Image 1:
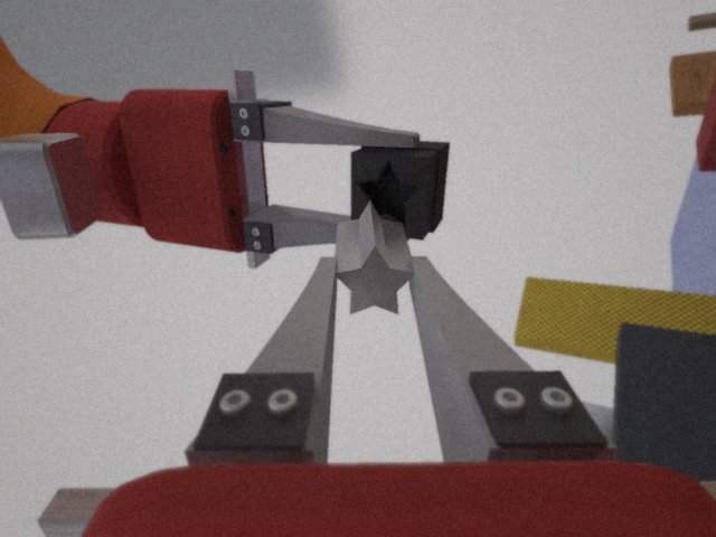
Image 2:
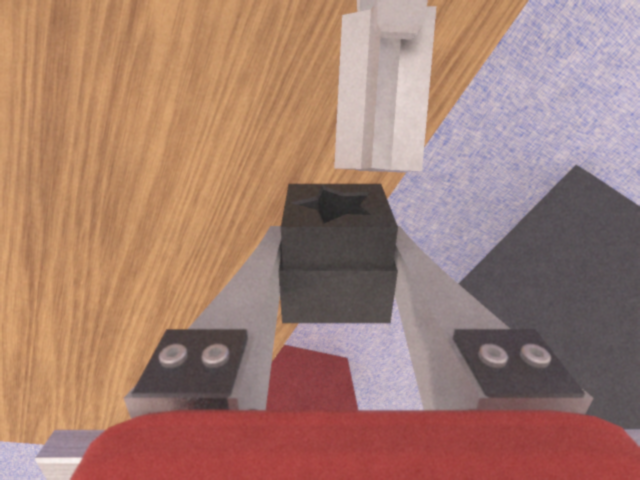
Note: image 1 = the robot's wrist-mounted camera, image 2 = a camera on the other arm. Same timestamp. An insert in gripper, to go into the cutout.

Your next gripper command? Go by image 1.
Swing the insert's tail end 22 degrees left and 3 degrees up in the image, pivoting on its leading end. Move the insert 3.4 mm right and 13.7 mm up in the image. Then guide it straight in.
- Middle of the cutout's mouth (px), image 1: (387, 196)
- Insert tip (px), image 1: (369, 232)
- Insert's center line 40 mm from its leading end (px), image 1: (373, 274)
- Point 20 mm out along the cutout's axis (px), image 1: (372, 207)
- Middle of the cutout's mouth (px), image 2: (336, 202)
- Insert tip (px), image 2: (378, 170)
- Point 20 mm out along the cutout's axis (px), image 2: (338, 149)
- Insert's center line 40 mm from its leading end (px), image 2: (387, 44)
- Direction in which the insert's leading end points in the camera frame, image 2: [-0.05, 0.99, 0.15]
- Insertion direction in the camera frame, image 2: [0.00, 0.86, 0.51]
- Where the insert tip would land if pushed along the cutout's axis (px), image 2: (375, 206)
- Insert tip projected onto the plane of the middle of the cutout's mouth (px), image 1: (379, 223)
